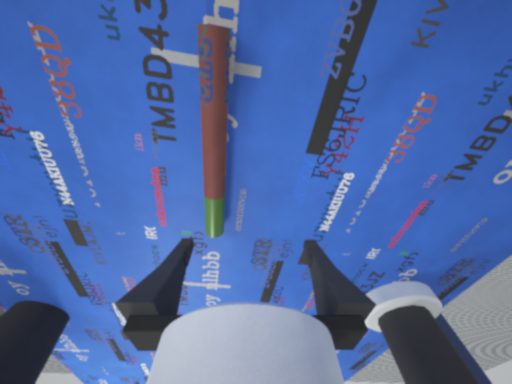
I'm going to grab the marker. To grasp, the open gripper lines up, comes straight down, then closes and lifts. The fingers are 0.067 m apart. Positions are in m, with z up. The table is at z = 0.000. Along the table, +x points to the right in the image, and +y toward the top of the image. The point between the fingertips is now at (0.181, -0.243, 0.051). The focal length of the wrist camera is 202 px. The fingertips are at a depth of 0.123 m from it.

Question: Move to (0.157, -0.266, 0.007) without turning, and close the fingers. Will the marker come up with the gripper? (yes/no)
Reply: yes

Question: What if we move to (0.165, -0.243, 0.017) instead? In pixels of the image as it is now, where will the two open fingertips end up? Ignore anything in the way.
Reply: (183, 207) and (272, 208)

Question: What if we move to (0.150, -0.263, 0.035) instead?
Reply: (160, 244) and (253, 245)

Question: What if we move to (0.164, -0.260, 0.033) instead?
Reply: (179, 238) and (271, 240)

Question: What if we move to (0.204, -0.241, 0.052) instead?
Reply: (230, 240) and (341, 242)

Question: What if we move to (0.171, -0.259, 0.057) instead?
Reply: (178, 266) and (285, 267)

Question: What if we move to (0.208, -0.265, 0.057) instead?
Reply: (239, 271) and (342, 272)

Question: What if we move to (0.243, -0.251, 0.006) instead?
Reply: (285, 205) and (366, 206)
